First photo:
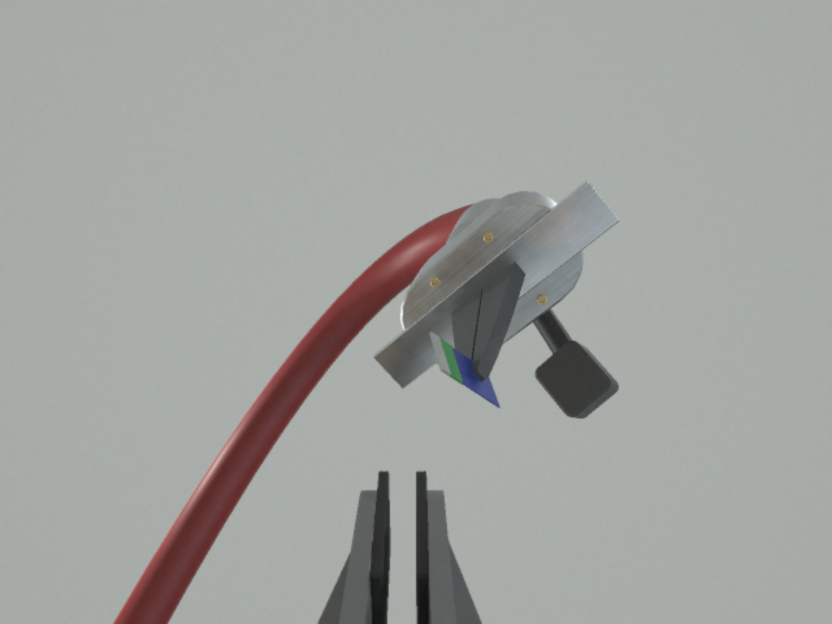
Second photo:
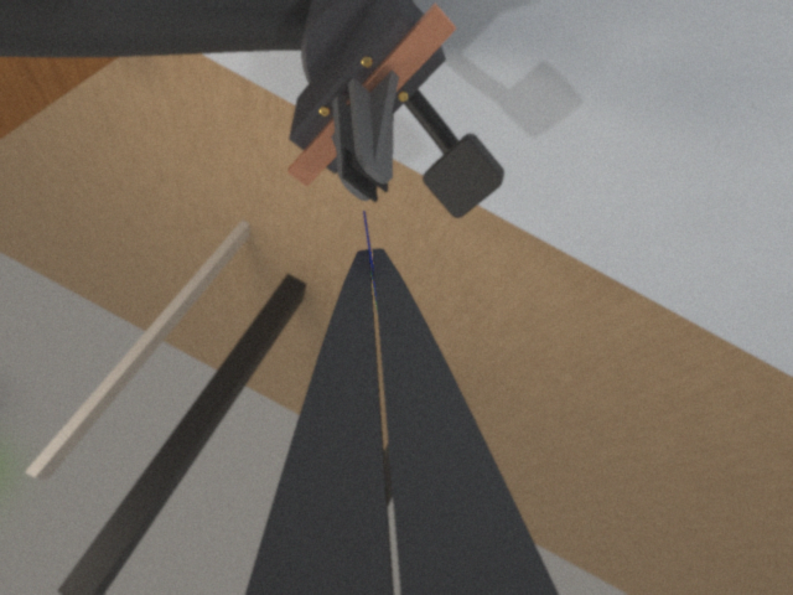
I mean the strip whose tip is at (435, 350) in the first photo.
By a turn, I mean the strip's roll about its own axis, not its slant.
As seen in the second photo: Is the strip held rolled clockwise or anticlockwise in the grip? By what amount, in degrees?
3° anticlockwise
